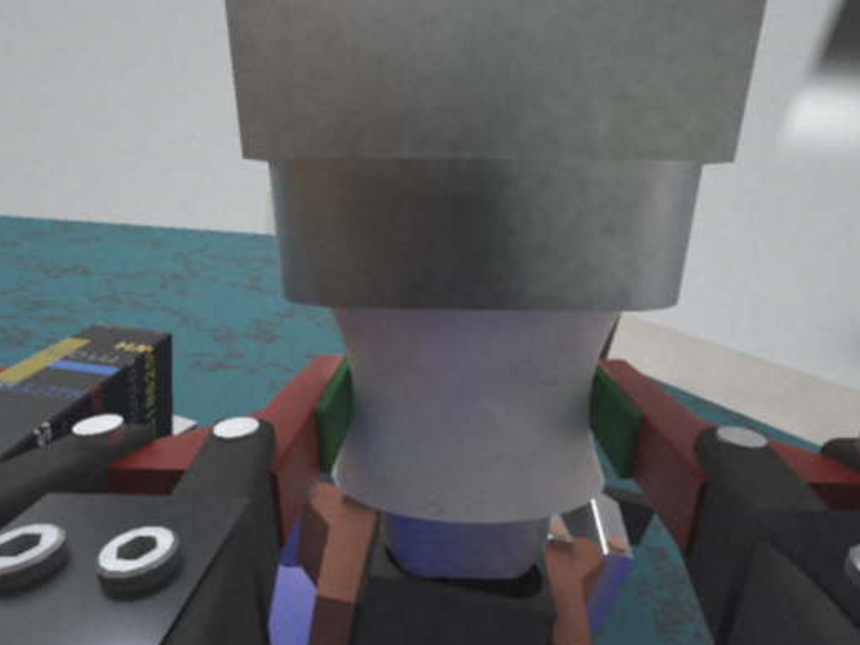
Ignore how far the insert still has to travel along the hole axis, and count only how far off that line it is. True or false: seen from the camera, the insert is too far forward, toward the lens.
True

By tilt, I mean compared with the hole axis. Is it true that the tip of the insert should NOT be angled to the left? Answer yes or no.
no

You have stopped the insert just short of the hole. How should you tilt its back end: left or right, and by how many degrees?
Right, 12°
